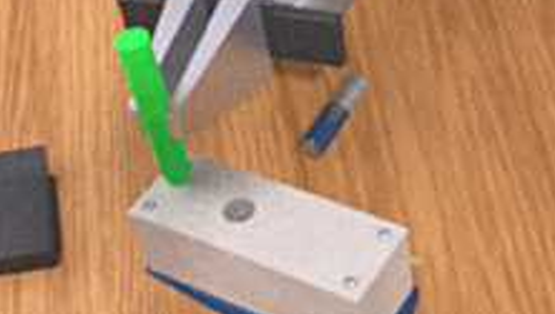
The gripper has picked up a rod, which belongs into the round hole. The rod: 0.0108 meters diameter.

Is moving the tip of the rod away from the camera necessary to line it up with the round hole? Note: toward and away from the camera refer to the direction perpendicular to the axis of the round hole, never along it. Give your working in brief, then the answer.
Tip at (178, 180), round hole at (239, 210)
Gap along the axis ≈ 0.2 mm
Pushed straight in, it lands at (179, 180)
Its miss has a component of 45.4 px away from the camera
Scale that way ≈ 2.03 px/mm
Offset = 45.4 / 2.03 = 22.4 mm
Final answer: no
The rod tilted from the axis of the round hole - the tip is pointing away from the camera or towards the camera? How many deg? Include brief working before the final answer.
If it were straight, the rod would be seen about 47° from end-on
It's seen about 47° from end-on
Its back end leans 47 - 47 = 0°
Final answer: 0°
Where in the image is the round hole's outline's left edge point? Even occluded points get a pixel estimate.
(222, 215)
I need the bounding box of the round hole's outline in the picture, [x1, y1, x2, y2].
[222, 198, 255, 222]
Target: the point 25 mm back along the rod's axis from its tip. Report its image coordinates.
(161, 128)
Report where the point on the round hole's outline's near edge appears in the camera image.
(242, 221)
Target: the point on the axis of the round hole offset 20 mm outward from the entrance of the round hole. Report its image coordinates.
(227, 168)
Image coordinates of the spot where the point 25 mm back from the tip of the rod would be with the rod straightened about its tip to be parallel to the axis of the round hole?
(161, 128)
